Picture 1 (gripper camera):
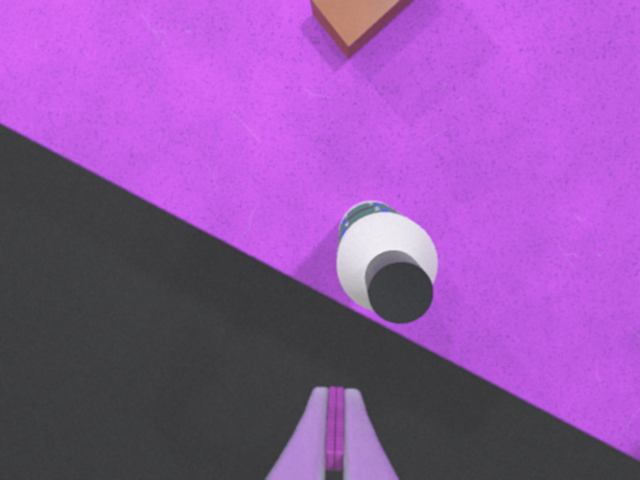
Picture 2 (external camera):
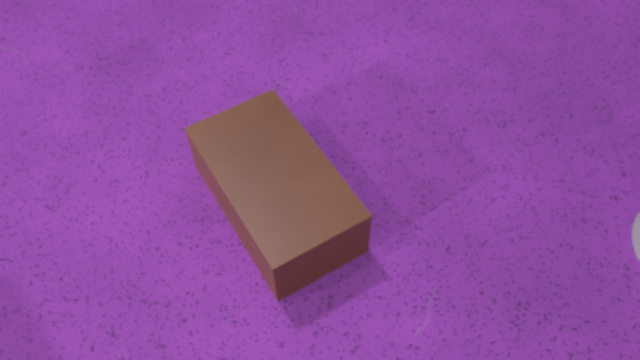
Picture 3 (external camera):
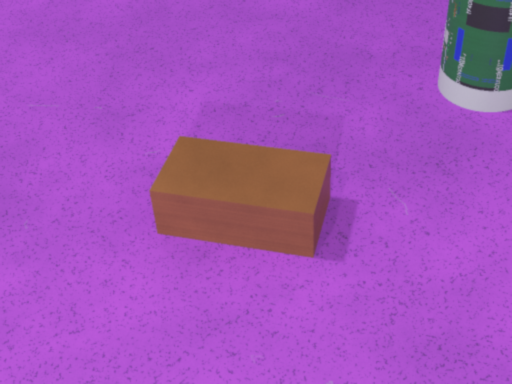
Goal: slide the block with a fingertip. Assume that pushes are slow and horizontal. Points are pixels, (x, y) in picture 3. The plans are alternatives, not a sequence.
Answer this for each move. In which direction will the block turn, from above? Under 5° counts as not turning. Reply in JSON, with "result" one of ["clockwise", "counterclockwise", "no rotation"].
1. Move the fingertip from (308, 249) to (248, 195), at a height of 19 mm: {"result": "counterclockwise"}
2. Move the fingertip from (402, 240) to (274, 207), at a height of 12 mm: {"result": "no rotation"}
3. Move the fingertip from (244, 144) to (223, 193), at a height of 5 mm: {"result": "counterclockwise"}
